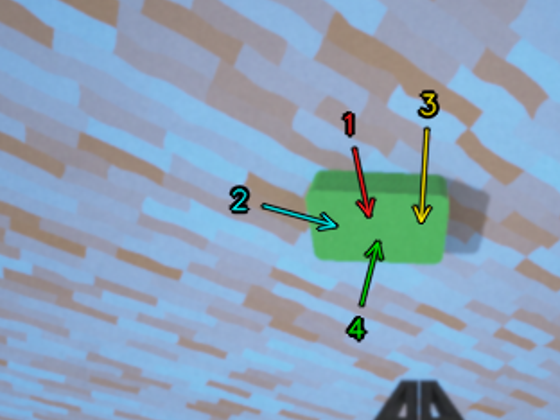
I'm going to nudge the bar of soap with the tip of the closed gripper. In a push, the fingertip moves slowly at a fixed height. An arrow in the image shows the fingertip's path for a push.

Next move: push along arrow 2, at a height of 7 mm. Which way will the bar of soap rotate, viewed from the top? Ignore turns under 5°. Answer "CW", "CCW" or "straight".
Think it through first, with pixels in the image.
The push goes from (263, 206) to (334, 225).
In the image, it goes mostly right.
The center of mass is at (379, 218). Projected to the push's height, it's at (380, 214).
The push's line passes below the center of mass.
Pushing right, below the center of mass, turns it counterclockwise.
Answer: CCW
